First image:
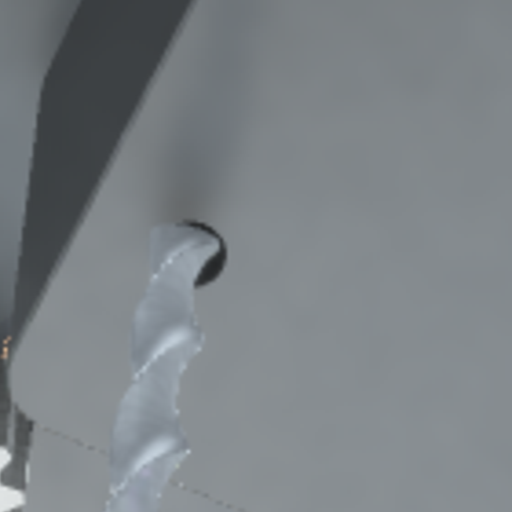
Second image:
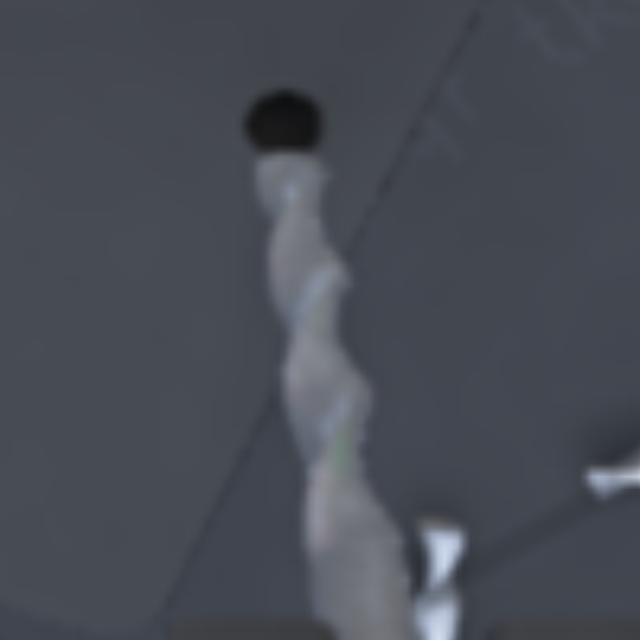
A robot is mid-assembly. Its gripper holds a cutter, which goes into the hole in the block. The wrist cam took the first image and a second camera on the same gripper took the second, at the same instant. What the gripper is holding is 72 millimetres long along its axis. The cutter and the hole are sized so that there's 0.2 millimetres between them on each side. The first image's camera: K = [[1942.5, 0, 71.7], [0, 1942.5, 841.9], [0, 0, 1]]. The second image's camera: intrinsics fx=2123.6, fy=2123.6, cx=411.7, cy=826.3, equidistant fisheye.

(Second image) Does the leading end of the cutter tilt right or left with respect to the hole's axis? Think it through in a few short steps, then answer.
Leading end at (292, 168)
30 mm back along its center line: (337, 448)
If it were straight, that would be at (294, 444)
The difference has a component of 43.1 px right
At about 18.6 px/mm, that's 43.1 / 18.6 = 2.3 mm
Its rear end leans asin(2.3 / 30) = 4° that way, so its leading end points left
Final answer: left
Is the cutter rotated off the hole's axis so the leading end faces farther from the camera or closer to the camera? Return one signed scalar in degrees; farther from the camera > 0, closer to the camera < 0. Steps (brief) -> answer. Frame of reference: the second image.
Leading end at (292, 168)
30 mm back along its center line: (337, 448)
If it were straight, that would be at (294, 444)
The difference has a component of 5.3 px farther from the camera
At about 14.75 px/mm, that's 5.3 / 14.75 = 0.4 mm
Its rear end leans asin(0.4 / 30) = 1° that way, so its leading end points closer to the camera
Final answer: -1
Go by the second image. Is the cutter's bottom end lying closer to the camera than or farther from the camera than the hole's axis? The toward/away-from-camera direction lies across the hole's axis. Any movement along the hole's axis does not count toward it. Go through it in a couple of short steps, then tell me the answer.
The second image: leading end at (292, 168), hole at (284, 125)
The first image: leading end at (184, 240), hole at (189, 255)
Let g be the gap along the axis, d the offset away from the second image's camera, and s the offset to the right in the second image
s ≈ 0.5 mm
In the second image it looks 2.8 mm out along the axis: 0.48 g + 0.88 d = 2.8
In the first image it looks -1.0 mm out along the axis: 0.49 g - 0.87 d - 0.06 s = -1.0
Solving: g = 1.9 mm, d = 2.2 mm
Final answer: farther
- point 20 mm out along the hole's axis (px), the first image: (187, 418)
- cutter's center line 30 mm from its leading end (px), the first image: (141, 494)
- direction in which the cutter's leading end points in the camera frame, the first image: [0.12, -0.71, 0.69]
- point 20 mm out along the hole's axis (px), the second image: (284, 290)
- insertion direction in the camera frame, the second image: [-0.05, -0.74, 0.68]
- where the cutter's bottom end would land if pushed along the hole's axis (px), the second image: (292, 154)
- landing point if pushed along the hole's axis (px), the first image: (184, 226)
